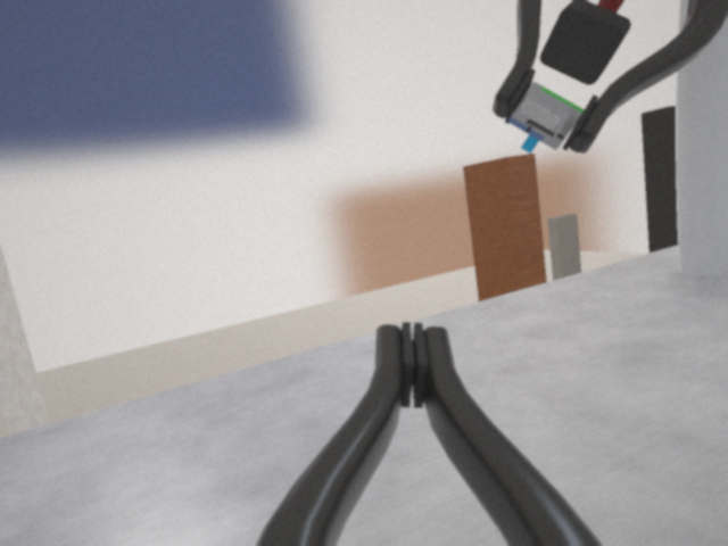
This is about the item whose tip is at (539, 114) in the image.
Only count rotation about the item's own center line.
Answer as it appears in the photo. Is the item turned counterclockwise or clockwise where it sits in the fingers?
clockwise

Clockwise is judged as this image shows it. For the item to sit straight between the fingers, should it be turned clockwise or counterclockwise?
counterclockwise
